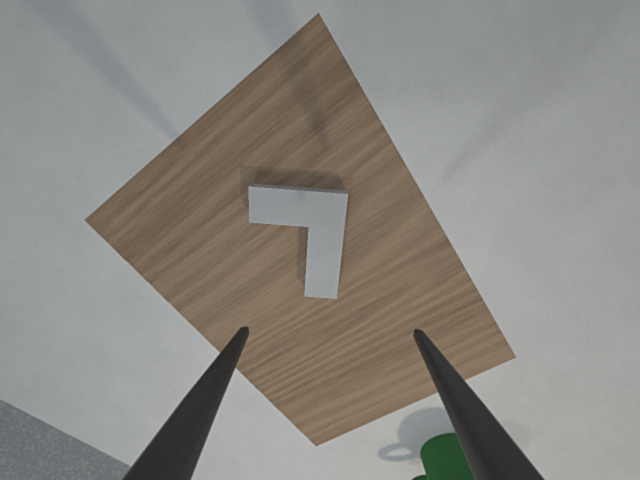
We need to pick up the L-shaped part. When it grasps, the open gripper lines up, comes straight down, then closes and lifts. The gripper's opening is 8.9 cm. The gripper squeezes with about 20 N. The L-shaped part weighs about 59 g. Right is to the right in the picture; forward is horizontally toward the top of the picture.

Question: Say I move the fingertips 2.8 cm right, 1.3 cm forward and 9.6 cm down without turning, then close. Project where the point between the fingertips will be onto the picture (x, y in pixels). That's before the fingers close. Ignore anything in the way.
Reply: (361, 245)

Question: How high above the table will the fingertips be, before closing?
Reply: 0.5 cm

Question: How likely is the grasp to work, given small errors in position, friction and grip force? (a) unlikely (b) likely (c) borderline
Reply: a

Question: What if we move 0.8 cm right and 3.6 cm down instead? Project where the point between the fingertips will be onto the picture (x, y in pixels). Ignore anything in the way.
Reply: (341, 295)

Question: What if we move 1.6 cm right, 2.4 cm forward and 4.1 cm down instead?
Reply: (354, 260)
